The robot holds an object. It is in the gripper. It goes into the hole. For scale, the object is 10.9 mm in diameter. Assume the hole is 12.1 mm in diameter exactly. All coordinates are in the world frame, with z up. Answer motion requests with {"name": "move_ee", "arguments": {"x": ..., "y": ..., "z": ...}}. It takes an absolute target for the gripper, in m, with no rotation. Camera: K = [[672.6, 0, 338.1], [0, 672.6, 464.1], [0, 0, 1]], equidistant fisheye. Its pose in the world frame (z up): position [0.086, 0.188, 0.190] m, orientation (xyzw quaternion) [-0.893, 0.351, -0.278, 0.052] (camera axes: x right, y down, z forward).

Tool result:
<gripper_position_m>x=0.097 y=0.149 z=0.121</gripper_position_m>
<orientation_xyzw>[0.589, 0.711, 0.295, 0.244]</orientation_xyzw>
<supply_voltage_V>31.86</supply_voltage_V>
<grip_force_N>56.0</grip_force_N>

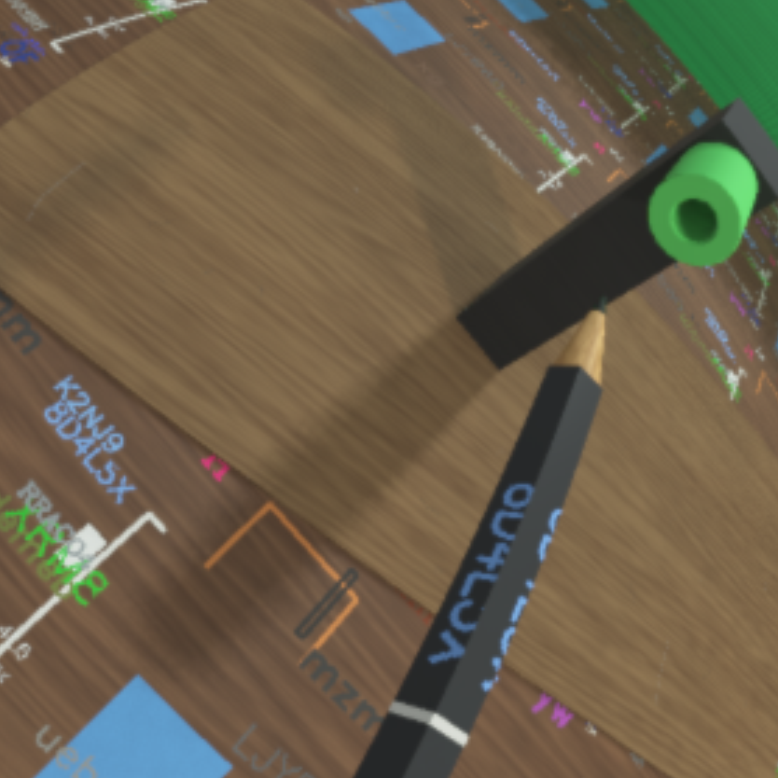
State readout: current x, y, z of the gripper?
x=0.097 y=0.149 z=0.121
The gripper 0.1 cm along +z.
{"name": "move_ee", "arguments": {"x": 0.097, "y": 0.149, "z": 0.122}}
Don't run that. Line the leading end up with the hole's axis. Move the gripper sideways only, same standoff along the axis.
{"name": "move_ee", "arguments": {"x": 0.097, "y": 0.141, "z": 0.121}}
